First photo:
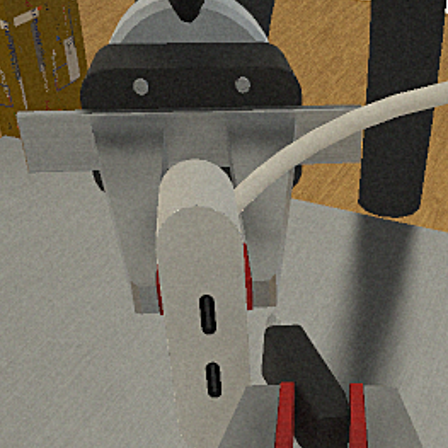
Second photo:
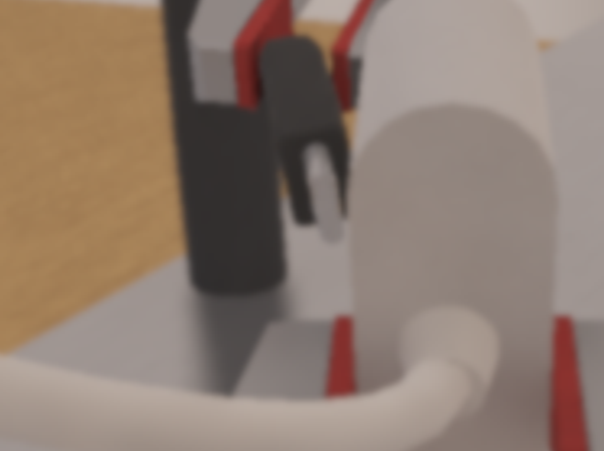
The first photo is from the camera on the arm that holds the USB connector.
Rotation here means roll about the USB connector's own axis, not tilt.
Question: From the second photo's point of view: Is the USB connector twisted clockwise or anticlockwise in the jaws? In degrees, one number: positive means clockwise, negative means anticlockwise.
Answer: -6.7

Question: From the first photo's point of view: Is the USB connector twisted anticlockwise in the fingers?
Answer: no

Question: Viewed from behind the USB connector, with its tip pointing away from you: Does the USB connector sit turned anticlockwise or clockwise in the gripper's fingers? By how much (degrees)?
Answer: clockwise, 6.7 degrees

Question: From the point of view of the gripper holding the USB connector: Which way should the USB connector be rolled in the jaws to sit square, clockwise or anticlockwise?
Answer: anticlockwise
